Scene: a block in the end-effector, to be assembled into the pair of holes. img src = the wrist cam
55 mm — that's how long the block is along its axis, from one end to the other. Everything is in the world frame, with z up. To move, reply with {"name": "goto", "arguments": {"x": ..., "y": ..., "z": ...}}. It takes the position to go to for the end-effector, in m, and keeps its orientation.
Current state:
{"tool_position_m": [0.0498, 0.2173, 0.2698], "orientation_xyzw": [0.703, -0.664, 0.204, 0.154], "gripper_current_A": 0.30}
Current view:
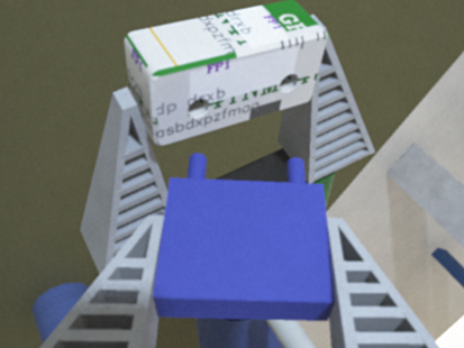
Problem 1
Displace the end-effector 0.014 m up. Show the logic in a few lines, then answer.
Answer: Now at [0.0498, 0.2173, 0.2698]
Move by [0.0000, 0.0000, 0.0140]
x: 0.0498 + 0.0000 = 0.0498
y: 0.2173 + 0.0000 = 0.2173
z: 0.2698 + 0.0140 = 0.2838
So: {"name": "goto", "arguments": {"x": 0.0498, "y": 0.2173, "z": 0.2838}}
